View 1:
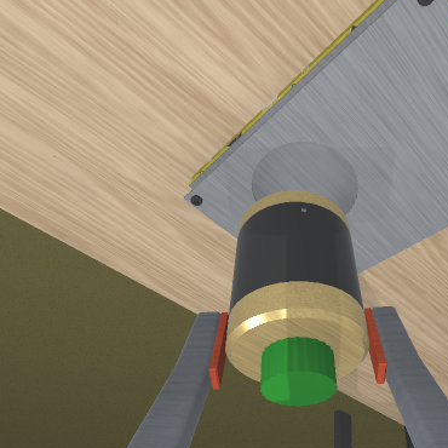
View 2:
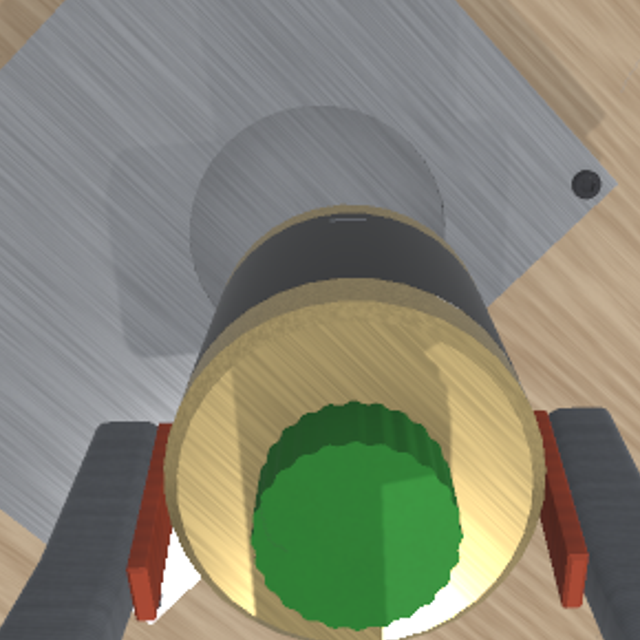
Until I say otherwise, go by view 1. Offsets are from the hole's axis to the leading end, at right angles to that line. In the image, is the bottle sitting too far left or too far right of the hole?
Left
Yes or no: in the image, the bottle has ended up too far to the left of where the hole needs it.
Yes
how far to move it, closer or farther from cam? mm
farther, 8.3 mm
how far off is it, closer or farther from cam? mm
closer, 8.3 mm
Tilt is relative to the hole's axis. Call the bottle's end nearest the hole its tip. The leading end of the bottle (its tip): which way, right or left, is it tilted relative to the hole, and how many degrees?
Left, 5°
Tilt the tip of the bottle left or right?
Right
